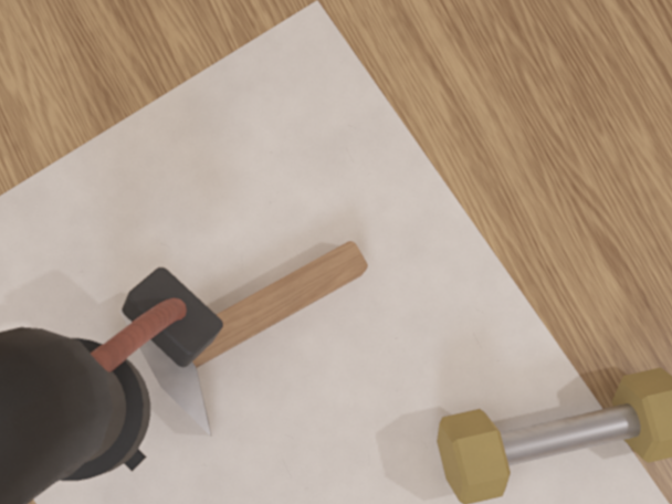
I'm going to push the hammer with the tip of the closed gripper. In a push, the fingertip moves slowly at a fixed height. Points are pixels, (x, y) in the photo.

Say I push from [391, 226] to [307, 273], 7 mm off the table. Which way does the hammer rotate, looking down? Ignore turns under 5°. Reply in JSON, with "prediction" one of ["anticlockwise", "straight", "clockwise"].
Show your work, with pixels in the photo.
In the photo, it goes mostly left.
The center of mass is at [176, 352].
The push's line passes through the center of mass.
Pushing left, through the center of mass, slides it with almost no turn.
Answer: {"prediction": "straight"}
